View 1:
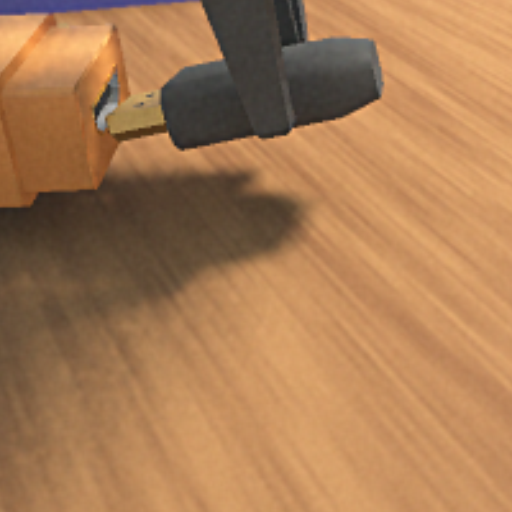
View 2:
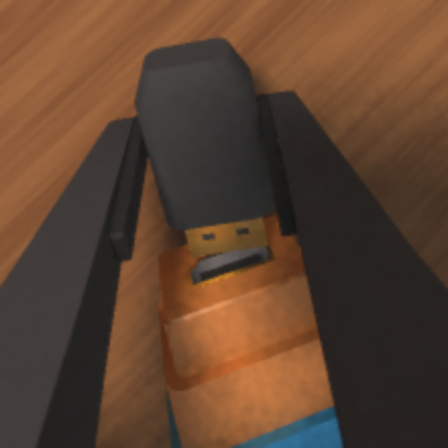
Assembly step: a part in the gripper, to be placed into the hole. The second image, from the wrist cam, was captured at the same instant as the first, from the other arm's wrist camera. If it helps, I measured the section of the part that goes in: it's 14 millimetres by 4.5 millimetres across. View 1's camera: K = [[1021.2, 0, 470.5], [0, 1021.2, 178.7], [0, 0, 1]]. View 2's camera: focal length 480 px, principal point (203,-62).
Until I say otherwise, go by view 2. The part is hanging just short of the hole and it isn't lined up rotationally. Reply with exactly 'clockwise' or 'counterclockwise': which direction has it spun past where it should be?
clockwise
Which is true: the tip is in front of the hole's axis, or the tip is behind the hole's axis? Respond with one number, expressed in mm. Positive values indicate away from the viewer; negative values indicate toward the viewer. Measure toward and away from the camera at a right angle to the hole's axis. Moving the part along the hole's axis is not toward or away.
+2
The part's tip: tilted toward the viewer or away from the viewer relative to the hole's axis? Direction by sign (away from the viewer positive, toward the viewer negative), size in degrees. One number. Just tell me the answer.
+10
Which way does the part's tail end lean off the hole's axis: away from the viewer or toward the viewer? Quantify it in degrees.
10° toward
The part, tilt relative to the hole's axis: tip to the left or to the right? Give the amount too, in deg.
0°
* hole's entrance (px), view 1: (108,103)
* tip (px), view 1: (121,119)
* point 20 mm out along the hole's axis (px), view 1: (241,97)
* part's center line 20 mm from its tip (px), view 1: (250,93)
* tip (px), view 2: (229,241)
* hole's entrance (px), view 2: (229,261)
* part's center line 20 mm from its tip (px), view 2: (208,152)
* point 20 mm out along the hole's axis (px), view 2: (205,159)
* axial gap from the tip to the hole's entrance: 2 mm
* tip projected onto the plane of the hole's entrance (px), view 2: (231,250)
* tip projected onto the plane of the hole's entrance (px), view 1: (109,120)
